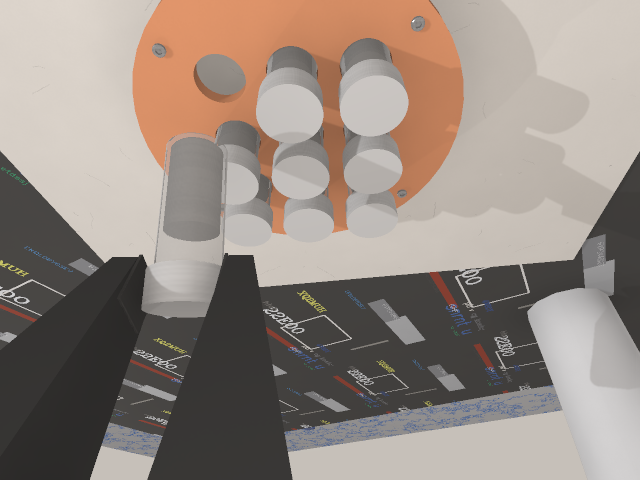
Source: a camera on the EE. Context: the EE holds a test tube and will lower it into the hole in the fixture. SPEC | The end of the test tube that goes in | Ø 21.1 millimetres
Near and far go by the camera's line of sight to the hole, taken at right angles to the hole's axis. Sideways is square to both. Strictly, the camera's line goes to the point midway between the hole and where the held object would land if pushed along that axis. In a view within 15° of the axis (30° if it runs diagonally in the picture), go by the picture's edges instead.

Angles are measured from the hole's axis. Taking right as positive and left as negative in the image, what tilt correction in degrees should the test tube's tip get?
9°

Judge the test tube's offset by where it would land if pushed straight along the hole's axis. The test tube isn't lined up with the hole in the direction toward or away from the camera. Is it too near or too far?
Too far

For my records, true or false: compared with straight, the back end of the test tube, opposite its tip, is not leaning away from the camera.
False

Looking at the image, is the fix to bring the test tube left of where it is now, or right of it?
The fix is to bring it right.

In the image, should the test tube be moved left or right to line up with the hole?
Right
